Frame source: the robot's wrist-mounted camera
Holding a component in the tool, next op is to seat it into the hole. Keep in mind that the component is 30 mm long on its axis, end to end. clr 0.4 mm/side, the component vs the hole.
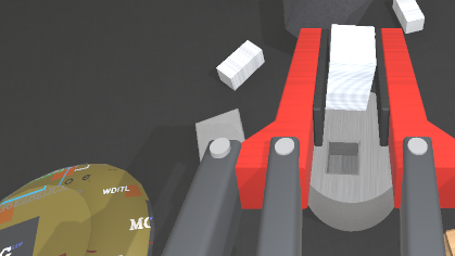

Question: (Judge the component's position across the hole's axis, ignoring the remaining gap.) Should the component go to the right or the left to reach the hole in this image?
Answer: The left
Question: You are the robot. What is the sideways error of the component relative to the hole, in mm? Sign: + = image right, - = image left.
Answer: +1.9 mm
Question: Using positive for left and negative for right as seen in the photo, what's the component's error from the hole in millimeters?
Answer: -1.9 mm
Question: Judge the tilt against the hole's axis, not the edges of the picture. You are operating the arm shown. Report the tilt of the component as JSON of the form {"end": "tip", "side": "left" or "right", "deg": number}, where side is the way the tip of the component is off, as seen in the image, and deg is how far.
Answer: {"end": "tip", "side": "left", "deg": 5}
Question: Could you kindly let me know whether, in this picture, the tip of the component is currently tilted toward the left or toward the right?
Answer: The tip is tilted toward the left.
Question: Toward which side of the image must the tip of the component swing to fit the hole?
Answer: Right
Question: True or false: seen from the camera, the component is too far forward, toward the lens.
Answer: True
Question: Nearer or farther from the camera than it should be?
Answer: nearer
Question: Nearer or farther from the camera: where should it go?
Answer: farther
